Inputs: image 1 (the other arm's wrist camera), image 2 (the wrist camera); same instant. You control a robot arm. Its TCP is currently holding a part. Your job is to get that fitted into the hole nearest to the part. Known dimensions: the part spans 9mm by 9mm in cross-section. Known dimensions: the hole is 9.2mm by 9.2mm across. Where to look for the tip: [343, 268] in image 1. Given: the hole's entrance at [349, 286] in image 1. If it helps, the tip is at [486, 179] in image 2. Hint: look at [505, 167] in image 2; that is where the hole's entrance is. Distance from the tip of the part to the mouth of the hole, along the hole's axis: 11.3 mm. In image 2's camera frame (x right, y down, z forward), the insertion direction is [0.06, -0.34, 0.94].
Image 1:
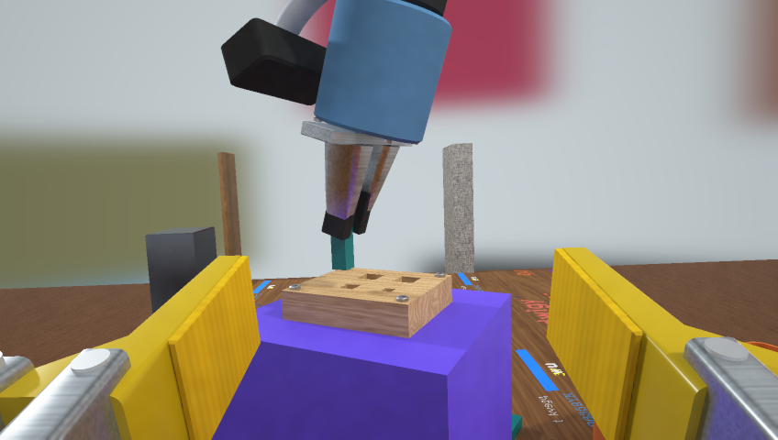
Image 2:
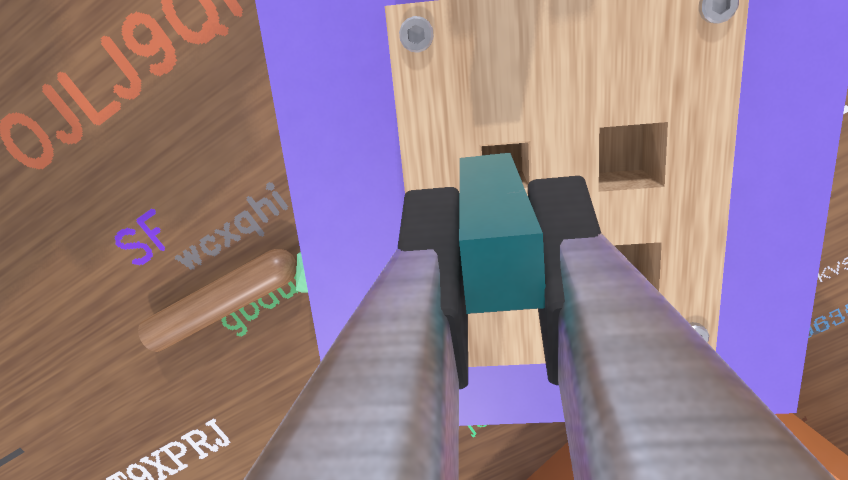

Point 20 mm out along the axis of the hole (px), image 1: [347, 251]
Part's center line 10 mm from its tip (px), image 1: [342, 250]
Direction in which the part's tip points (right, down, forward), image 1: [0.04, 0.99, 0.10]
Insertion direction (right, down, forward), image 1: [0.04, 0.99, 0.10]
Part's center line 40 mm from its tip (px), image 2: [501, 265]
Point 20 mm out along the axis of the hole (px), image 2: [514, 194]
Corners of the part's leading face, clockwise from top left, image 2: [459, 157], [510, 152], [513, 201], [464, 205]
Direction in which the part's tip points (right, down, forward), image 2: [0.06, -0.34, 0.94]
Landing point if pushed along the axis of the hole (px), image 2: [484, 165]
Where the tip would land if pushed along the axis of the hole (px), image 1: [344, 287]
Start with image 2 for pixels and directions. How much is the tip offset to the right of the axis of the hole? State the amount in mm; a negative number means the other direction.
-4
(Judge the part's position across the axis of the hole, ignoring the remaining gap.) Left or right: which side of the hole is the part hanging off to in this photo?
left
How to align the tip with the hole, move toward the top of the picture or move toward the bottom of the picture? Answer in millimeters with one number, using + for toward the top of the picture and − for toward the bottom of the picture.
0
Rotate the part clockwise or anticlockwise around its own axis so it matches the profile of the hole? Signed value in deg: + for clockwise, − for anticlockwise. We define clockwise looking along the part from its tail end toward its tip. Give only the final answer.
1.3
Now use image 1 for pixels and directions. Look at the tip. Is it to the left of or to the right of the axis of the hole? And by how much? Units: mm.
Left, 3 mm
